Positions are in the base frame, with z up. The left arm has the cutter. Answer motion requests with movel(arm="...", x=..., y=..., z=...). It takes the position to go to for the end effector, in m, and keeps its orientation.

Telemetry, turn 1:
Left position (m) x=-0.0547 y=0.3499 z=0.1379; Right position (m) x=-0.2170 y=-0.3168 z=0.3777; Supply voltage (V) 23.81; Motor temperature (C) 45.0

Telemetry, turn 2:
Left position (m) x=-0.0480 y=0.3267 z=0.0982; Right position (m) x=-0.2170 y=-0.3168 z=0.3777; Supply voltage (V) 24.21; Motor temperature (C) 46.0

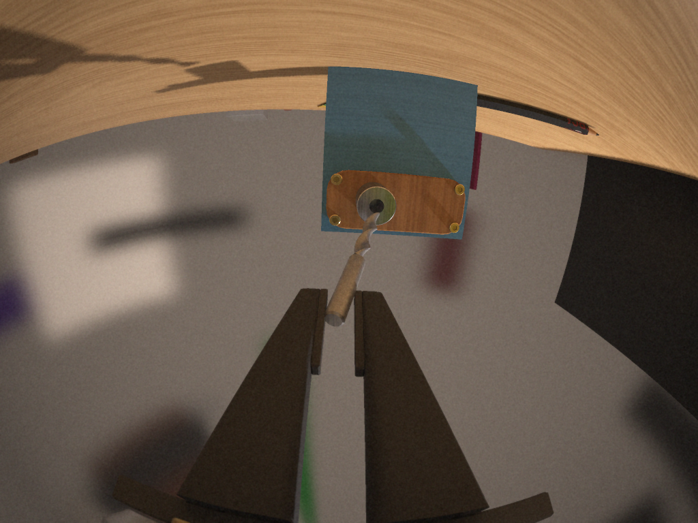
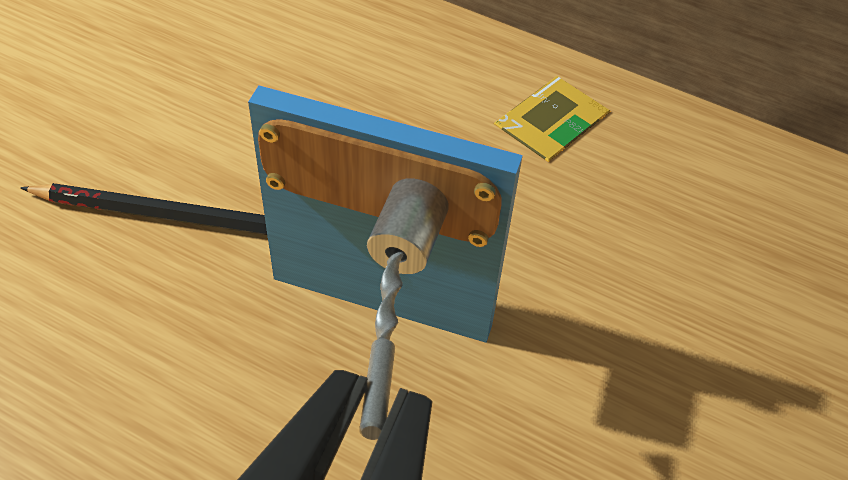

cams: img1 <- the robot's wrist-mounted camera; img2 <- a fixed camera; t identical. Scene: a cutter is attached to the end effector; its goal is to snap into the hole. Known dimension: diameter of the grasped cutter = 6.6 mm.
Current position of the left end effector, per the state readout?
x=-0.0480 y=0.3267 z=0.0982
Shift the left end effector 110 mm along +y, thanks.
movel(arm="left", x=-0.0480, y=0.4367, z=0.0982)
